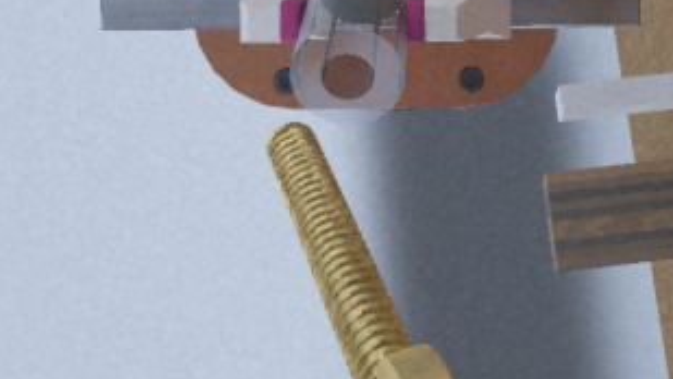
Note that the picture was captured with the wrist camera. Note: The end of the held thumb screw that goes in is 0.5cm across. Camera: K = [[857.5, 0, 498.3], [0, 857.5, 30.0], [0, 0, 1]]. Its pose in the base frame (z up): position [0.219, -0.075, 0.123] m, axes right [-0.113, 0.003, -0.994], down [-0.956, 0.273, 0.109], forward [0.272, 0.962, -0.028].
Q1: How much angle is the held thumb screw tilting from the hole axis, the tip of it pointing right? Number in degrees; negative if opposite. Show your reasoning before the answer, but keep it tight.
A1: Tip at (290, 141)
20 mm back along its center line: (347, 278)
If it were straight, that would be at (255, 287)
The difference has a component of 89.0 px right
At about 12.8 px/mm, that's 89.0 / 12.8 = 7.0 mm
Its tail end leans asin(7.0 / 20) = 20° that way, so its tip points left
Answer: -20
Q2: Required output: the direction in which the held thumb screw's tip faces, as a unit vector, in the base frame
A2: [0.69, 0.63, 0.35]
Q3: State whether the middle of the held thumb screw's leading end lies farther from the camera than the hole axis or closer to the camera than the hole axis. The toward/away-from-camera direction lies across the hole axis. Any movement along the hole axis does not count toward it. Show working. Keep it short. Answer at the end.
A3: Tip at (290, 141), hole at (347, 77)
Gap along the axis ≈ 8.8 mm
Pushed straight in, it lands at (301, 95)
Its miss has a component of 26.1 px farther from the camera
Scale that way ≈ 7.98 px/mm
Offset = 26.1 / 7.98 = 3.3 mm
Answer: farther
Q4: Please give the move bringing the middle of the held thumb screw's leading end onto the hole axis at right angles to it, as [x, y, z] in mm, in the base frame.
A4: [1.2, -1.1, -5.3]
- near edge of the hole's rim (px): (352, 54)
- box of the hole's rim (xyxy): [320, 53, 374, 99]
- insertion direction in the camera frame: [-0.08, -0.45, 0.89]
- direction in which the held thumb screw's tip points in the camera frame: [-0.42, -0.45, 0.79]
